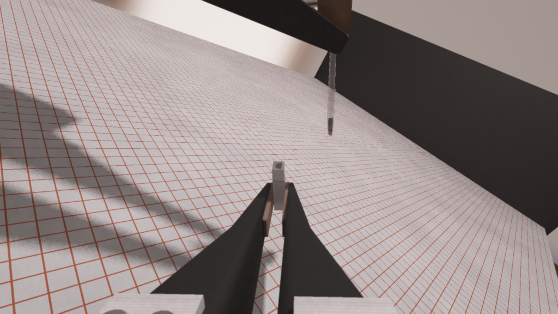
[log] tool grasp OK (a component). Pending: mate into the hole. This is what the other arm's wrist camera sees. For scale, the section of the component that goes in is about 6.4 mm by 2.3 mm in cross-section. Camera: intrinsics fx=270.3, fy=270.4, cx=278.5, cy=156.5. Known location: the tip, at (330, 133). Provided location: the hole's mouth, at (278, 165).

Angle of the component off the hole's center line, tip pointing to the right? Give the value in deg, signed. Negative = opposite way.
1
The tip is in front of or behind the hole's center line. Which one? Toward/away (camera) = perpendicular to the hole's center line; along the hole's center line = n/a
Behind
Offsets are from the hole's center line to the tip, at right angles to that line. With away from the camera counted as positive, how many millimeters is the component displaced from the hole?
13.7 mm
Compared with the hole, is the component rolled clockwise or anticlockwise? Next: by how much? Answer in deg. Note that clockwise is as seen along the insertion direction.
Unclear from this view: somewhere between 30 degrees clockwise and 8 degrees anticlockwise. A closer look or another angle would help.
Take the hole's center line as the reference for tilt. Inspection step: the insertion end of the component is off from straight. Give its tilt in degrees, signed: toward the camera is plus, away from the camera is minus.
-6°
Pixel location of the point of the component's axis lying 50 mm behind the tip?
(333, 28)
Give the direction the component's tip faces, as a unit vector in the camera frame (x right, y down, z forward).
[0.06, 0.86, 0.50]
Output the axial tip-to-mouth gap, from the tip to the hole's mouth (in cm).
1.15 cm
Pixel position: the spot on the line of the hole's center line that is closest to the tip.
(277, 144)
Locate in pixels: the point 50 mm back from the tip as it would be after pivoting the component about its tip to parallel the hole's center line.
(334, 27)
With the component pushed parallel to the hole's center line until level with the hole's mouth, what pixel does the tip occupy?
(329, 154)
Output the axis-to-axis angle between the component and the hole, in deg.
6 degrees
